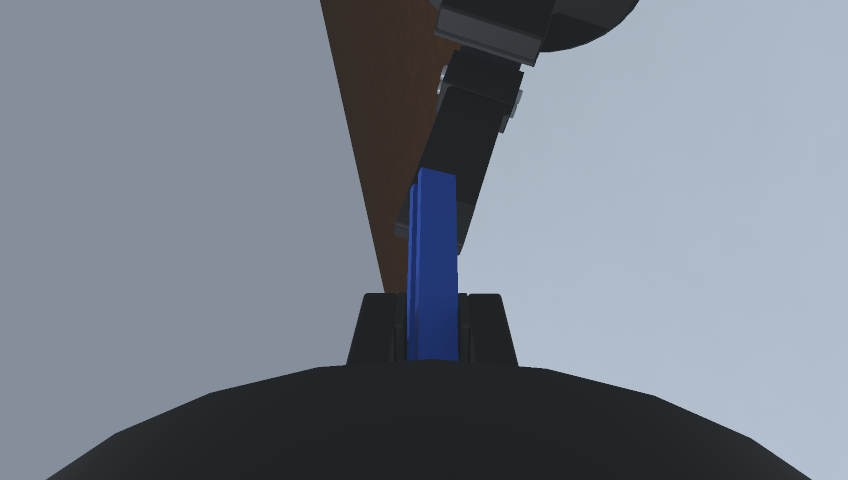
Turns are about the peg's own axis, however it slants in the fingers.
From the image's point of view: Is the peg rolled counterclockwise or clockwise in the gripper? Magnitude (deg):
clockwise, 19.0°
